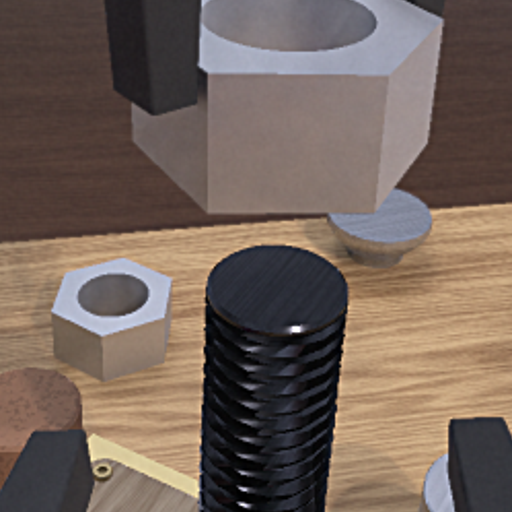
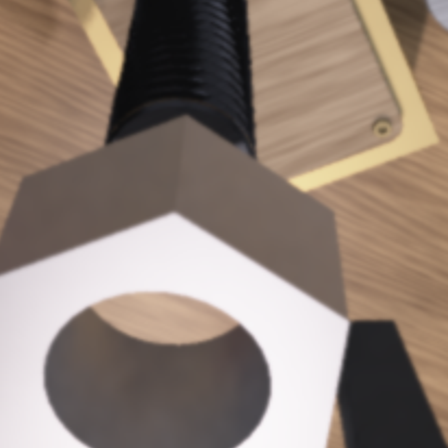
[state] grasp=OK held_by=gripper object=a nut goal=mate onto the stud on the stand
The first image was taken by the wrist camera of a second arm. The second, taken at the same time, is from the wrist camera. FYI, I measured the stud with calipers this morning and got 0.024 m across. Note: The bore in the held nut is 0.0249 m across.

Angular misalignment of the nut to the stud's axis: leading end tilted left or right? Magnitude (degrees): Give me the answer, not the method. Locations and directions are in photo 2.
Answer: right, 1.3°
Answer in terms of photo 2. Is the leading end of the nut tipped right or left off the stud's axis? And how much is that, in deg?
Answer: right, 1.3°
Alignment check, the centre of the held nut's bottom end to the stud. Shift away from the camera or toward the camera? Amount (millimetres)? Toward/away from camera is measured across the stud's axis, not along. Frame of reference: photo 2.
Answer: away, 1.4 mm
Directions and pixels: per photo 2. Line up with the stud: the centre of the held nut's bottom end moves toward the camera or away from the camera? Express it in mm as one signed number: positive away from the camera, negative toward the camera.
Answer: 1.4
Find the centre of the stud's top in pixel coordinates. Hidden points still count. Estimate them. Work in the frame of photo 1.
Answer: (278, 283)
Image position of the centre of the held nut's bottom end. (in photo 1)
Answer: (282, 144)
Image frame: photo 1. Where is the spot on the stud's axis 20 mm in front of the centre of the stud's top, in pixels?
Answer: (286, 176)
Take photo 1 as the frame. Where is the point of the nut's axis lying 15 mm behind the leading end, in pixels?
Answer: (286, 51)
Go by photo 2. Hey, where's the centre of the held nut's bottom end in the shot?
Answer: (170, 266)
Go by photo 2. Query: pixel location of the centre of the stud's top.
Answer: (178, 169)
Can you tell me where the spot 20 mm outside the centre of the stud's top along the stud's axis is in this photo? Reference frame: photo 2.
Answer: (172, 252)
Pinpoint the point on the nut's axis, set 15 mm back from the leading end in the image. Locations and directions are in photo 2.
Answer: (161, 349)
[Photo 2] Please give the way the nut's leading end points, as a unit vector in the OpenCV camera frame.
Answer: [0.05, -0.38, 0.92]
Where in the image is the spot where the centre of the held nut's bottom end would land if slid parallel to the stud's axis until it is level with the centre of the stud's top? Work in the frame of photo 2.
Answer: (178, 161)
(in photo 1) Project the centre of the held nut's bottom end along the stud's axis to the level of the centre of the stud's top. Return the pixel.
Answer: (272, 278)
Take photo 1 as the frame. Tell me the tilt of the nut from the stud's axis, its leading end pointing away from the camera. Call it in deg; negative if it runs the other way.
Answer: 0.6
